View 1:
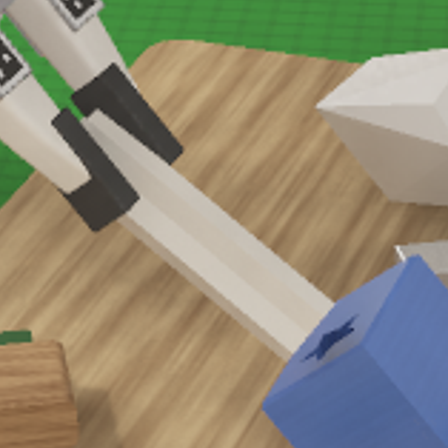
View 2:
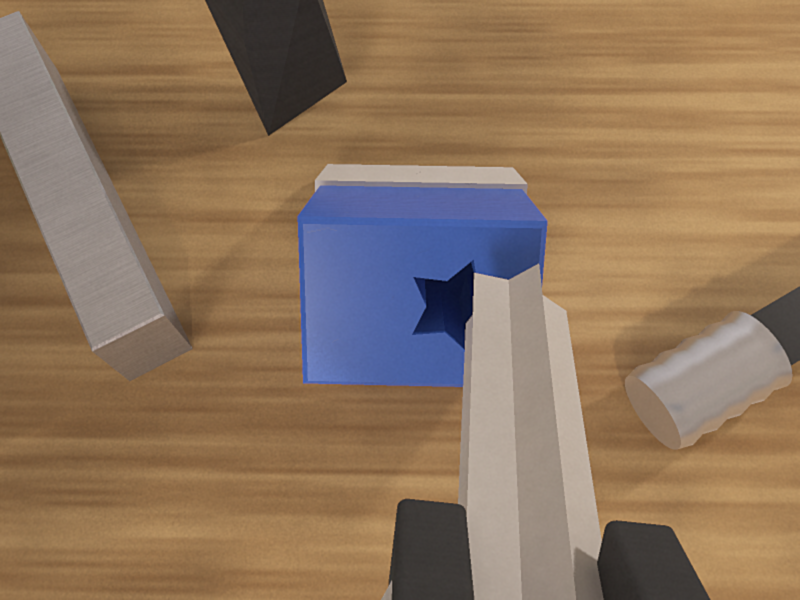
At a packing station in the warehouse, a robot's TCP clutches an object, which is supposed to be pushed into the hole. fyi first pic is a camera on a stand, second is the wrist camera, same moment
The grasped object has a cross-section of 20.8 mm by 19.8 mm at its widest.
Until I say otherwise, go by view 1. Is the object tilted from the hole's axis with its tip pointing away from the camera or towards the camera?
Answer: Towards

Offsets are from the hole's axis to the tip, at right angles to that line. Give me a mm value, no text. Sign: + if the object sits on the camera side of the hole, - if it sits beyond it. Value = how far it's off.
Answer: 11.5

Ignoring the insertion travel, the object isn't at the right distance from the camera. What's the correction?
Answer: Move it farther from the camera.

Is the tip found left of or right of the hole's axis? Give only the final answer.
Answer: Left

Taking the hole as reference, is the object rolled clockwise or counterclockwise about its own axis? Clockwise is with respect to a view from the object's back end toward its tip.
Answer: Clockwise

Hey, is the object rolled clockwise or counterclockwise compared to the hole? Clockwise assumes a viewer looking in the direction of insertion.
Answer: Clockwise

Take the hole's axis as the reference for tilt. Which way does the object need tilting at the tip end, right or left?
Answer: Left

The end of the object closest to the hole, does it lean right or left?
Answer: It leans right.
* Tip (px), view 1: (310, 333)
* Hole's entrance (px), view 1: (331, 340)
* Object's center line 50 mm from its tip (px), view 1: (169, 216)
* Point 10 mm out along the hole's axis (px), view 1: (308, 313)
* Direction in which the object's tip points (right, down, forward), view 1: [0.77, 0.64, -0.06]
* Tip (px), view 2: (512, 304)
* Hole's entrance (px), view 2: (454, 307)
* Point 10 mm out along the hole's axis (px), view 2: (457, 323)
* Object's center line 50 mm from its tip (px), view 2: (522, 496)
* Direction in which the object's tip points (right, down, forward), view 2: [0.10, -0.57, 0.82]
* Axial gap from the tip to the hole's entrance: 7.8 mm
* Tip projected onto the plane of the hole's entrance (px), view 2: (508, 292)
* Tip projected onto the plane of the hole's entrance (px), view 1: (327, 355)

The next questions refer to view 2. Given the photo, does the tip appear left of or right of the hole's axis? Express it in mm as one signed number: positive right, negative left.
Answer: 12.0

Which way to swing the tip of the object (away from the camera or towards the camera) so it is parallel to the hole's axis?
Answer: Away
